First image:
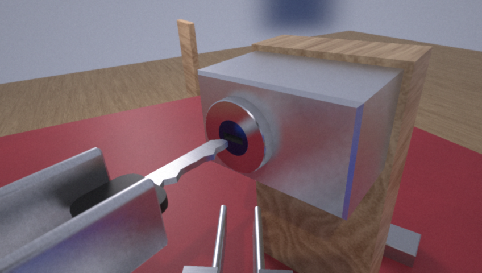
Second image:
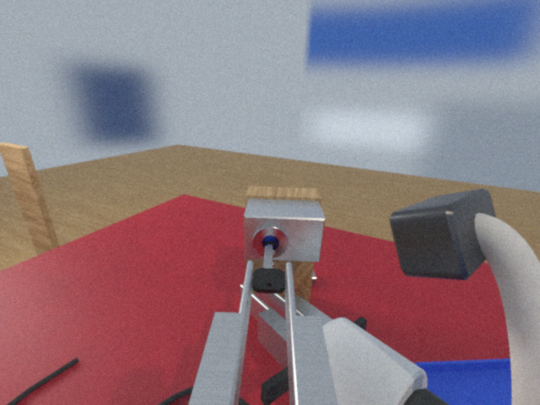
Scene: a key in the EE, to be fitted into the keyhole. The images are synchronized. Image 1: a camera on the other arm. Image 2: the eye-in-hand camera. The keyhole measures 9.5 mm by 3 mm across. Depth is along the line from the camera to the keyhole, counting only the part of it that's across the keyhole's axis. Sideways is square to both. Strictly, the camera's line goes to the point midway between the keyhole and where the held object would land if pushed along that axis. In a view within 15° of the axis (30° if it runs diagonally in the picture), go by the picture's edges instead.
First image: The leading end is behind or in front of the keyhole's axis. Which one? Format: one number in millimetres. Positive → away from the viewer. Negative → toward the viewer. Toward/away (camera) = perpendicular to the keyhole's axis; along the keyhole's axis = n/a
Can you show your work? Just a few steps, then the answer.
The first image: leading end at (225, 142), keyhole at (232, 138)
The second image: leading end at (270, 245), keyhole at (270, 243)
Let g be the gap along the axis, d the offset away from the first image's camera, and s the offset downward in the first image
s ≈ 0.0 mm
In the first image it looks 3.3 mm out along the axis: 0.77 g + 0.64 d = 3.3
In the second image it looks 0.0 mm across the axis (right is positive): -0.79 d + 0.61 s = 0.0
Solving: g = 4.3 mm, d = 0.0 mm
So: 0.0

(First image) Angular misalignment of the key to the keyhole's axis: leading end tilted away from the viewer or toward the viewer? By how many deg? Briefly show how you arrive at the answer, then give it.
Leading end at (225, 142)
30 mm back along its center line: (158, 182)
If it were straight, that would be at (158, 182)
The difference has a component of 0.0 px toward the viewer
At about 1.41 px/mm, that's 0.0 / 1.41 = 0.0 mm
Its rear end leans asin(0.0 / 30) = 0° that way
So: 0°

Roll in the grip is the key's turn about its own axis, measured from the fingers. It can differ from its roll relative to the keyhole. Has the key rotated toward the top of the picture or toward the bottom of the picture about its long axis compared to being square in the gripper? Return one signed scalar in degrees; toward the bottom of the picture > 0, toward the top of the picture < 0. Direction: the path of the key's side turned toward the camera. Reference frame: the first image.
0

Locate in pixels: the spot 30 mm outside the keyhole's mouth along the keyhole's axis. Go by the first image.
(170, 175)

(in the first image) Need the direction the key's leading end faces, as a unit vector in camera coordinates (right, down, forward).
[0.64, -0.39, 0.66]

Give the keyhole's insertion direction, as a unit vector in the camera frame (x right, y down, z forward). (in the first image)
[0.64, -0.39, 0.66]

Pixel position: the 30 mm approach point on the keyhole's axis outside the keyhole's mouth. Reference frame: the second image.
(269, 264)

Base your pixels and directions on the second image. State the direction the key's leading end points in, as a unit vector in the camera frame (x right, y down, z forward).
[0.02, -0.37, 0.93]

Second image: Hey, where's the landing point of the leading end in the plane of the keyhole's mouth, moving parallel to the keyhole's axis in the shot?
(270, 243)

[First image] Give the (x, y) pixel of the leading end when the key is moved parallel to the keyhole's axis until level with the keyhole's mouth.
(232, 138)
